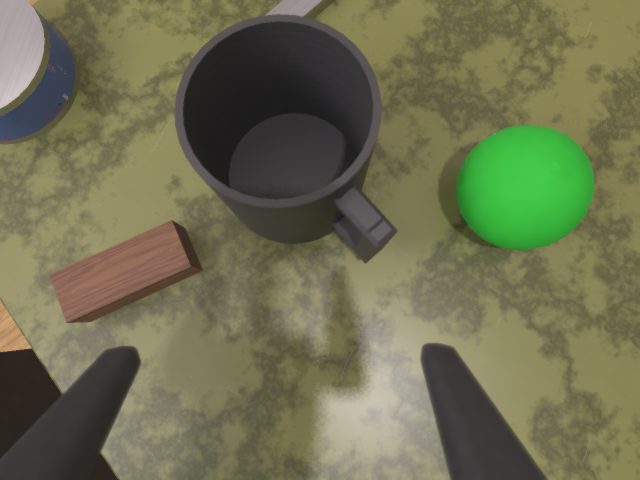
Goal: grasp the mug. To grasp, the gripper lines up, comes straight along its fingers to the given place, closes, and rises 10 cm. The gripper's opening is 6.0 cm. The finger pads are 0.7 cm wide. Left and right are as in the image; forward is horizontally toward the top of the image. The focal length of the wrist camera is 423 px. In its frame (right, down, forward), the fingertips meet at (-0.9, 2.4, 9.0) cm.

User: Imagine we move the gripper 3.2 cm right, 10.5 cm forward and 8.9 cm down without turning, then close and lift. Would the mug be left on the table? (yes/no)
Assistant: no

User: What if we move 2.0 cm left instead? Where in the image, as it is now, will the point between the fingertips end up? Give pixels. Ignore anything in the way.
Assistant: (184, 354)

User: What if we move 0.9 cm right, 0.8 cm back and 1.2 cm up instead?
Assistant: (320, 404)
